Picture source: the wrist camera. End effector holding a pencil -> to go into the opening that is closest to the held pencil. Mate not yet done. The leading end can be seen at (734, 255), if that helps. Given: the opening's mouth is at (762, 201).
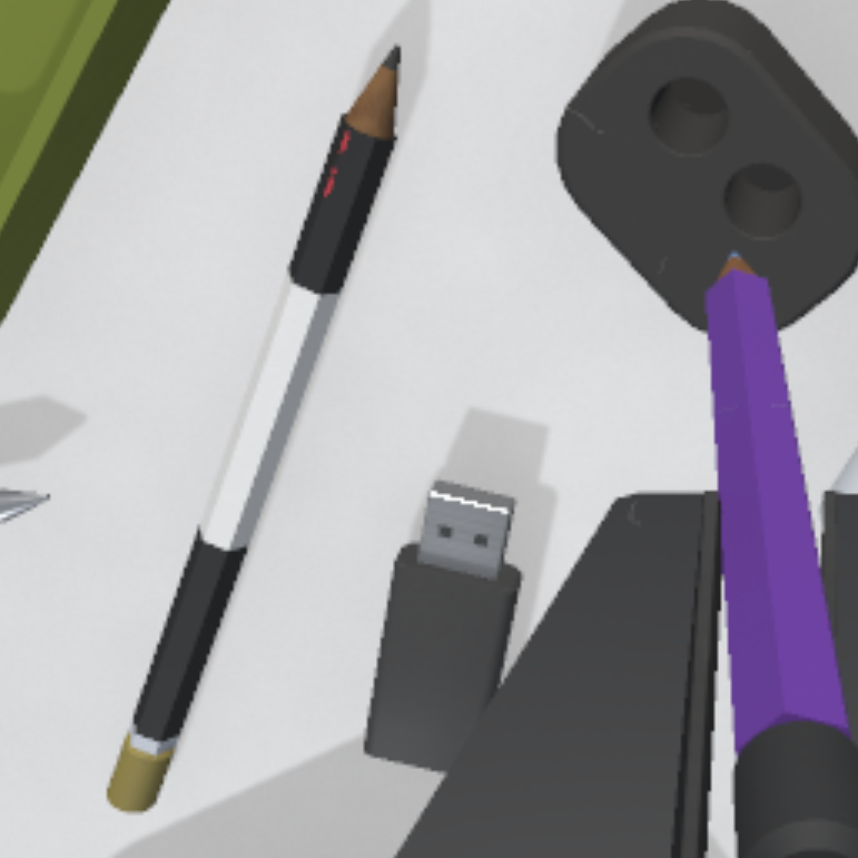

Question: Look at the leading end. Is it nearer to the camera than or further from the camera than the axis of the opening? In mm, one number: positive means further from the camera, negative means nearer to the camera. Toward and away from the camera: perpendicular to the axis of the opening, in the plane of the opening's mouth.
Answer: 3

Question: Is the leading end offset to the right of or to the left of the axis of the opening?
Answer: left

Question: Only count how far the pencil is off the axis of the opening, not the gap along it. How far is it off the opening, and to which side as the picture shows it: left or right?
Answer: 2 mm to the left

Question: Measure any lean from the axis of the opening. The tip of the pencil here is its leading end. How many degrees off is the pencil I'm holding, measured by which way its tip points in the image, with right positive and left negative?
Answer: -6°

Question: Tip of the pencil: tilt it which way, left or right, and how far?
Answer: 6° to the right

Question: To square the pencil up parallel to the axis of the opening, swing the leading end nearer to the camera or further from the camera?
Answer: nearer

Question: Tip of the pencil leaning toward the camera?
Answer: No

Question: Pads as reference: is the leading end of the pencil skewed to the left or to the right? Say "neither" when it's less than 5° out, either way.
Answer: left

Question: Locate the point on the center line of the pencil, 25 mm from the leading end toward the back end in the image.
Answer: (743, 333)

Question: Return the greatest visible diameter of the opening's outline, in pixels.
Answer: 76

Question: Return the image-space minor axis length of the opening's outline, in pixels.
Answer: 73

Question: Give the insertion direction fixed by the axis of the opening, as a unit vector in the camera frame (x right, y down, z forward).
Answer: [0.05, -0.38, 0.92]

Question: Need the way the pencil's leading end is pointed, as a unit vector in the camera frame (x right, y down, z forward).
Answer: [-0.07, -0.37, 0.93]

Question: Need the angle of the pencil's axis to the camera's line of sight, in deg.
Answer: 18

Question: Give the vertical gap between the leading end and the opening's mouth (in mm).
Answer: 14

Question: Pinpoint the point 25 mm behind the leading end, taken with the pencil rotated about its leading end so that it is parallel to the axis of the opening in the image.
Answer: (714, 336)

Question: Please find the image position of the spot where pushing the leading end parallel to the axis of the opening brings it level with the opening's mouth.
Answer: (743, 218)

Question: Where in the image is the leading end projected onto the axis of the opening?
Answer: (755, 237)
